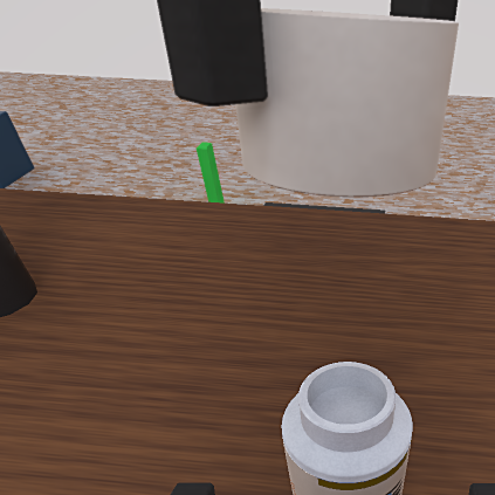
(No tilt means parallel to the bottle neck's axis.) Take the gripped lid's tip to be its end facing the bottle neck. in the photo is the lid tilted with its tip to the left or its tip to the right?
left
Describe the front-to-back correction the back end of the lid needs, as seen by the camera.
Leaning toward the camera
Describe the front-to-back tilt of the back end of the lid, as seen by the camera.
Leaning away from the camera
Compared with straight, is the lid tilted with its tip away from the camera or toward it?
It's tilted with its tip toward the camera.
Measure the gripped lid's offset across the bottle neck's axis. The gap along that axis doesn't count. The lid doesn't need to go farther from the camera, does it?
Yes, it does.
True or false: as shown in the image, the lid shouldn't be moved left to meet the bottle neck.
True
